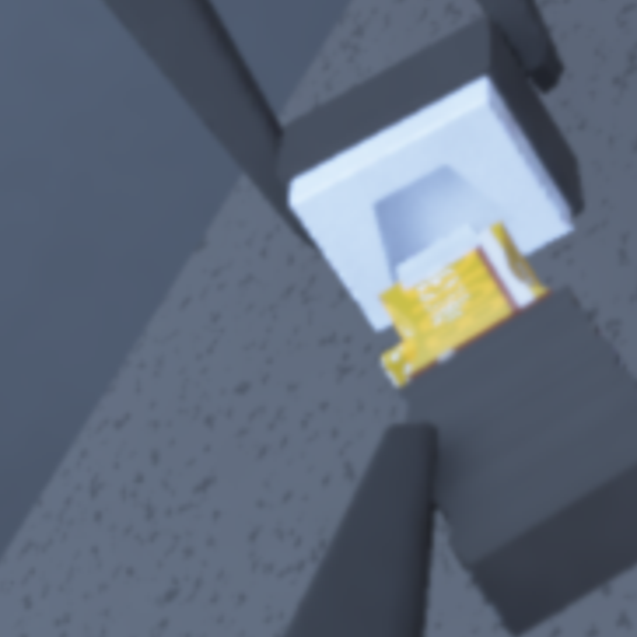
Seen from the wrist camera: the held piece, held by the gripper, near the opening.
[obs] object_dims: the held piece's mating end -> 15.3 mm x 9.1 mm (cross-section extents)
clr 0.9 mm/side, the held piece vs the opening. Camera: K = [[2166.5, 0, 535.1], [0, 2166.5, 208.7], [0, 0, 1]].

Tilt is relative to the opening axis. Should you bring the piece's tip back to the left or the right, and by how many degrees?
The right, 7°

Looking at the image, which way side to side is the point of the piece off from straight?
Left

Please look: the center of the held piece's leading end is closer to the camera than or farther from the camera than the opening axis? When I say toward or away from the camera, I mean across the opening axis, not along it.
closer

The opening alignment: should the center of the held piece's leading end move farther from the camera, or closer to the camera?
farther

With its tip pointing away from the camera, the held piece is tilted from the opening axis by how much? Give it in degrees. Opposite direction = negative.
13

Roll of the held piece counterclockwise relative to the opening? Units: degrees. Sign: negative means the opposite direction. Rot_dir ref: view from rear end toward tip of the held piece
-1

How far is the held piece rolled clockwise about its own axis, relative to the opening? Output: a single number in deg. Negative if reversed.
1

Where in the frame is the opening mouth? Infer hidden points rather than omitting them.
(431, 218)

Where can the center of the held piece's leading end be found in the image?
(452, 277)

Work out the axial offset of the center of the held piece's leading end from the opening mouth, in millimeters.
25.3 mm

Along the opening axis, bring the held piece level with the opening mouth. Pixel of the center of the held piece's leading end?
(451, 182)
